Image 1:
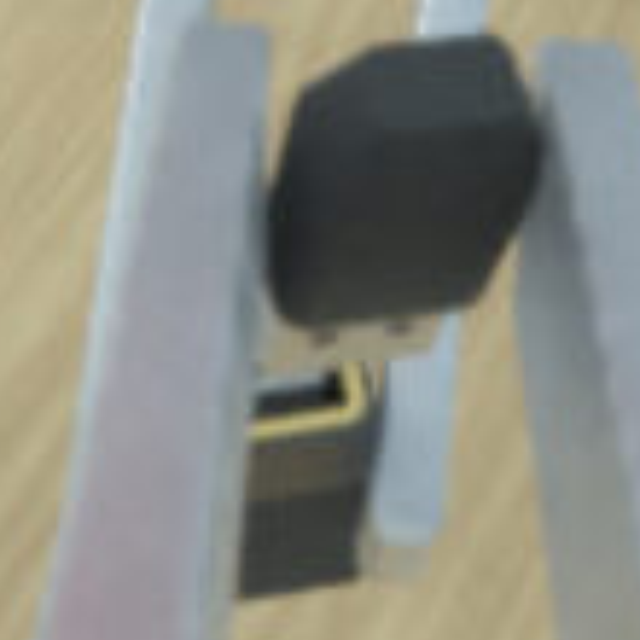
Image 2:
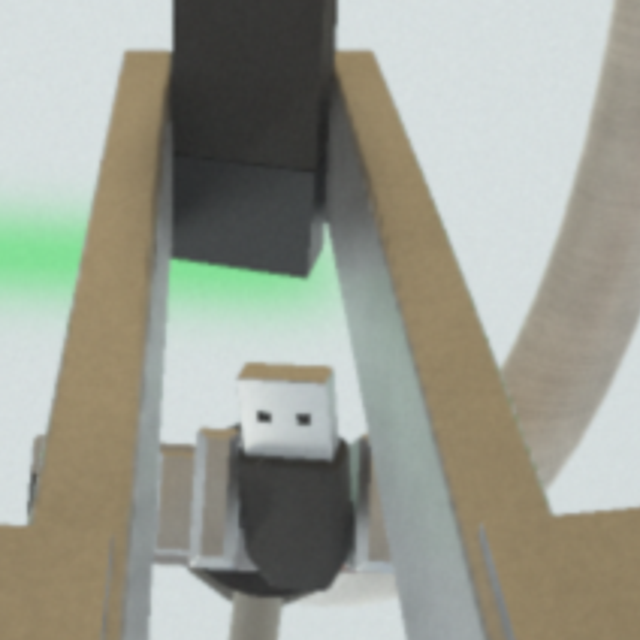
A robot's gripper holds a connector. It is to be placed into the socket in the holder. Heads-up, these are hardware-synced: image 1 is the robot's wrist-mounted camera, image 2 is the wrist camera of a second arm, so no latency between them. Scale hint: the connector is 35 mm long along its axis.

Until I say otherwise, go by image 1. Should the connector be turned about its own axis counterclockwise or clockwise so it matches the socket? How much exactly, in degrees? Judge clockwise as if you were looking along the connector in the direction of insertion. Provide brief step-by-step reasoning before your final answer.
Across its leading end, its midline runs from [256, 349] to [422, 326]
Matched to the socket, that would run from [255, 347] to [423, 328]
So it's rolled about 1° counterclockwise
Answer: clockwise, 1°
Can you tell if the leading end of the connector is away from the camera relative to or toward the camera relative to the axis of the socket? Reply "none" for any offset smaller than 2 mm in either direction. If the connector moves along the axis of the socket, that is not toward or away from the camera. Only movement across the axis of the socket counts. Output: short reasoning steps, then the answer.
Image 1: leading end at [340, 338], socket at [264, 390]
Image 2: leading end at [284, 371], socket at [247, 253]
Let g be the gap along the axis, d the offset away from image 1's camera, and s the offset to the right in image 1
s ≈ 5.4 mm
In image 1 it looks 3.6 mm out along the axis: 0.36 g + 0.93 d - 0.04 s = 3.6
In image 2 it looks 15.1 mm out along the axis: 0.9 g + 0.43 d + 0.01 s = 15.1
Solving: g = 18.1 mm, d = -2.9 mm
Answer: toward
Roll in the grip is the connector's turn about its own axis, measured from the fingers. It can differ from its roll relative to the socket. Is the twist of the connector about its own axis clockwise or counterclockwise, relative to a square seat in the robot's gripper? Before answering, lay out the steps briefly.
Across its leading end, its midline runs from [256, 349] to [422, 326]
Square in the fingers, that would run from [254, 329] to [425, 347]
So it's rolled about 15° counterclockwise
Answer: counterclockwise
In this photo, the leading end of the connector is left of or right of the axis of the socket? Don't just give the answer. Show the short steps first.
Leading end at [340, 338], socket at [264, 390]
Gap along the axis ≈ 18.1 mm
Pushed straight in, it lands at [332, 428]
Its miss has a component of 69.8 px right
Scale that way ≈ 12.95 px/mm
Offset = 69.8 / 12.95 = 5.4 mm
Answer: right
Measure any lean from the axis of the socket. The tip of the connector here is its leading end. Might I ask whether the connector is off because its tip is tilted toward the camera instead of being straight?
Yes
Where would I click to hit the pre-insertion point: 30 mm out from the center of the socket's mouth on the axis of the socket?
[264, 221]
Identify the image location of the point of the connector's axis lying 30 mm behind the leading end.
[426, 122]
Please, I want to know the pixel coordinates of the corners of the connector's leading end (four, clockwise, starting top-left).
[249, 320], [415, 298], [430, 355], [262, 379]
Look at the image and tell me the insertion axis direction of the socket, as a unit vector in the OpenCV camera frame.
[-0.01, 0.50, 0.86]
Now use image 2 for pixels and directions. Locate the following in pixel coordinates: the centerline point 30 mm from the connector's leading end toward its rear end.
[300, 552]
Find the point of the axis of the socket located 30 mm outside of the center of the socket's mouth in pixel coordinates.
[238, 458]
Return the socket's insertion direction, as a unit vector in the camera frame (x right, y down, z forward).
[0.02, -0.96, -0.27]
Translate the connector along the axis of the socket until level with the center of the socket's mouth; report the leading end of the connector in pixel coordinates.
[292, 244]
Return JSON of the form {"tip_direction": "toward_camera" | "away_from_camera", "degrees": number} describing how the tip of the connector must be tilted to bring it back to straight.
{"tip_direction": "toward_camera", "degrees": 2}
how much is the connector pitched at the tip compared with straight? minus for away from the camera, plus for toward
-2°
